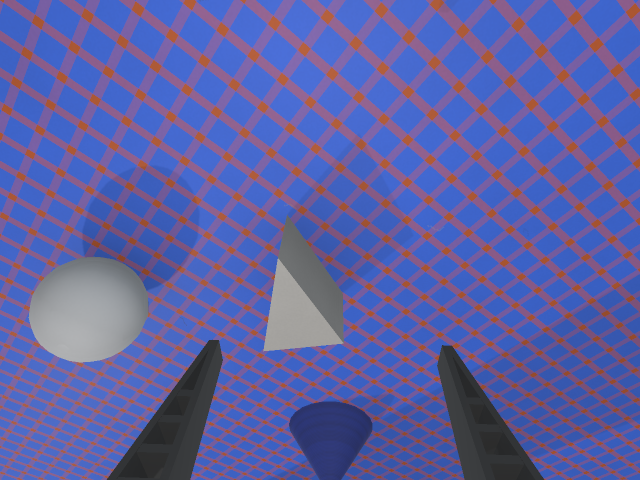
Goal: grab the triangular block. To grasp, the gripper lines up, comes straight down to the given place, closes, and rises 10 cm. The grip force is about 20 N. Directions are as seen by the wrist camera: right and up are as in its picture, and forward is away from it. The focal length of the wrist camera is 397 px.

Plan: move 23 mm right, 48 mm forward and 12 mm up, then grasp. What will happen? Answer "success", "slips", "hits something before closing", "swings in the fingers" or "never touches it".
hits something before closing

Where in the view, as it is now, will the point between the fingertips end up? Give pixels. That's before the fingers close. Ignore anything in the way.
[388, 283]

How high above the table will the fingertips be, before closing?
16 mm

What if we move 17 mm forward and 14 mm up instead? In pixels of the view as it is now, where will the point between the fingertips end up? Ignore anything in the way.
[328, 289]

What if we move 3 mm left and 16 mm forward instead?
[318, 337]

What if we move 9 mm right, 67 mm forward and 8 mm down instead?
[347, 326]

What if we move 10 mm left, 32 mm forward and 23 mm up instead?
[297, 255]

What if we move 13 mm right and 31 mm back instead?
[408, 405]

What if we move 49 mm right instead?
[527, 352]
